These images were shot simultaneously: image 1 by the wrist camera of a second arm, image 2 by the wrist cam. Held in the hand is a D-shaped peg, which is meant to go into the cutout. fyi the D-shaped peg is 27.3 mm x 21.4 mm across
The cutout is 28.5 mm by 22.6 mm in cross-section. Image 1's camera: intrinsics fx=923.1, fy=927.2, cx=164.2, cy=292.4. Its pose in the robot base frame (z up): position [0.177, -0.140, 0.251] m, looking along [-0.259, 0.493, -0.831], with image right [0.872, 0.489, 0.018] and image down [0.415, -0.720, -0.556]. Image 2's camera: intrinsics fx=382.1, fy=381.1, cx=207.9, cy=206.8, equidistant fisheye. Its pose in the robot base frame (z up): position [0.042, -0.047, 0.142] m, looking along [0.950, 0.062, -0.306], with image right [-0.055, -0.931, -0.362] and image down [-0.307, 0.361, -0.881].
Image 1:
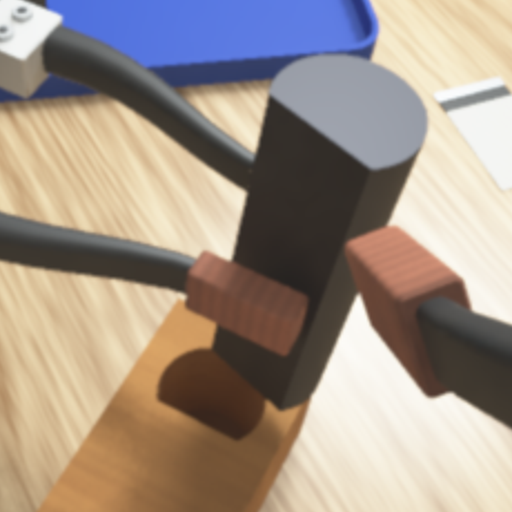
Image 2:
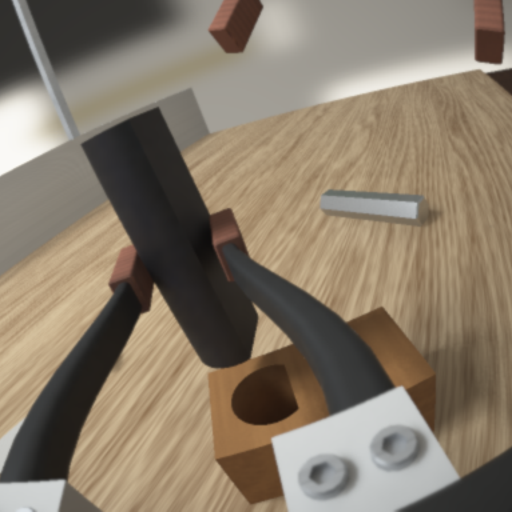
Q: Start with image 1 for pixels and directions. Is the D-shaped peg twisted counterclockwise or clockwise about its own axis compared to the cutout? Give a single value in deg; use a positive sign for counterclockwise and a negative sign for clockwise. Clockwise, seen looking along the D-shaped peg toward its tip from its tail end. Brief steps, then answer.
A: Across its tip, its midline runs from x=225, y=325 to x=309, y=398
Matched to the cutout, that would run from x=216, y=335 to x=318, y=387
So it's rolled about 17° clockwise
Final answer: -17
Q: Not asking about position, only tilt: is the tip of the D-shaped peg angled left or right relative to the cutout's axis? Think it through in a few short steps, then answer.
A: Tip at x=266, y=361
50 mm back along its center line: x=309, y=227
If it were straight, that would be at x=294, y=232
The difference has a component of 14.3 px right
At about 5.18 px/mm, that's 14.3 / 5.18 = 2.8 mm
Its tail end leans asin(2.8 / 50) = 3° that way, so its tip points left
Final answer: Left
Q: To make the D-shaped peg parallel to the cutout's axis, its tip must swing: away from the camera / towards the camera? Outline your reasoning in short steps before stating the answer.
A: If it were straight, the D-shaped peg would be seen about 30° from end-on
It's seen about 33° from end-on
Its tail end leans 33 - 30 = 3° away from the camera, so its tip points towards the camera
Final answer: Away
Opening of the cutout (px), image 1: x=211, y=395
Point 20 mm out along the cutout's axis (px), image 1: x=216, y=356
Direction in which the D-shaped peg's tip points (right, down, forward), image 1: [-0.08, 0.58, 0.81]
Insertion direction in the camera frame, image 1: [-0.02, 0.56, 0.83]
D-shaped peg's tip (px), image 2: x=234, y=340
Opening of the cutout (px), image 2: x=268, y=393
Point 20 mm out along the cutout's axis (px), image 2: x=252, y=356
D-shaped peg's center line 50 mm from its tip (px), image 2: x=169, y=217
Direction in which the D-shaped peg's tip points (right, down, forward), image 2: [0.41, 0.87, 0.26]
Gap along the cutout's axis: 20.0 mm
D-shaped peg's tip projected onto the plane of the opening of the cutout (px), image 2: x=251, y=377
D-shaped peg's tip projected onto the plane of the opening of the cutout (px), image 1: x=258, y=399
